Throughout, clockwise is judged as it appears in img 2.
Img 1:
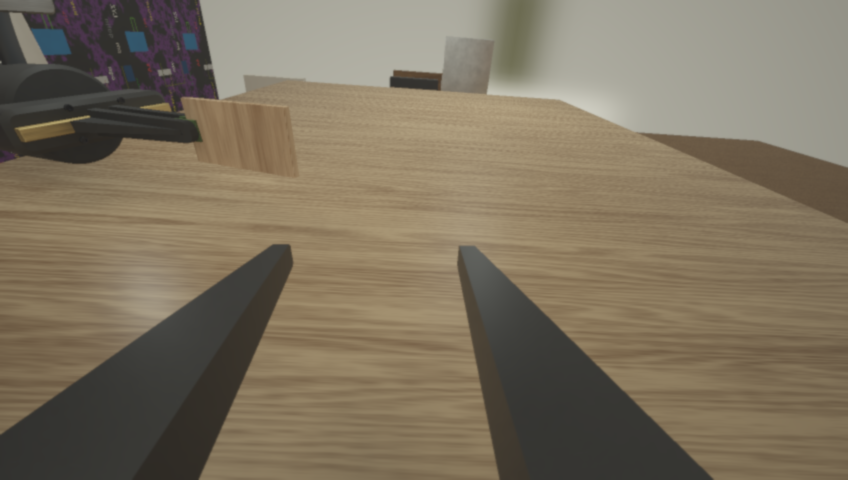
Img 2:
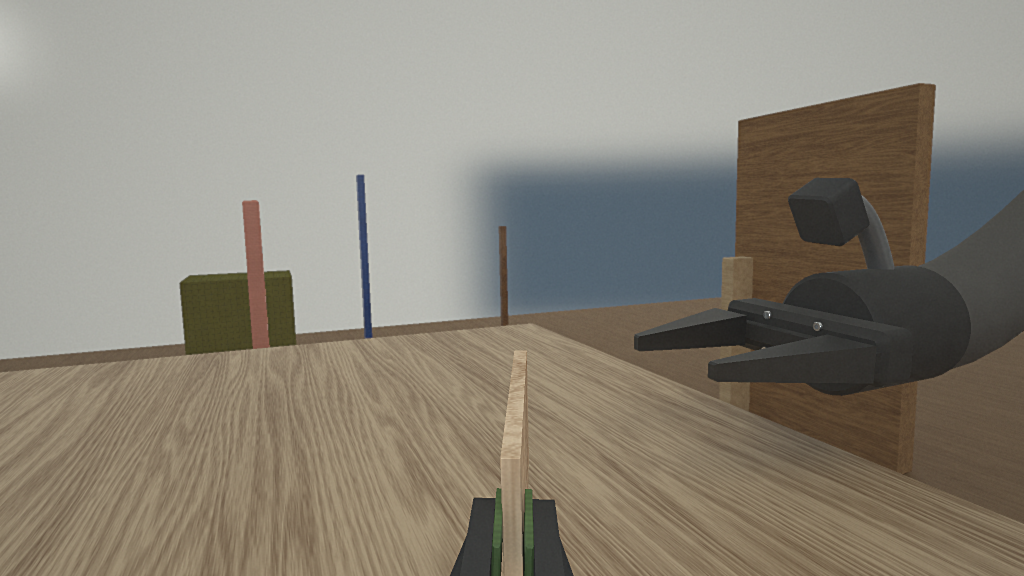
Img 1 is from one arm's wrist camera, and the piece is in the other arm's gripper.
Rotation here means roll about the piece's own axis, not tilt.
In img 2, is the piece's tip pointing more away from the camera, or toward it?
Away

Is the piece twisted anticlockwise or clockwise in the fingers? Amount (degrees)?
Anticlockwise, 3°
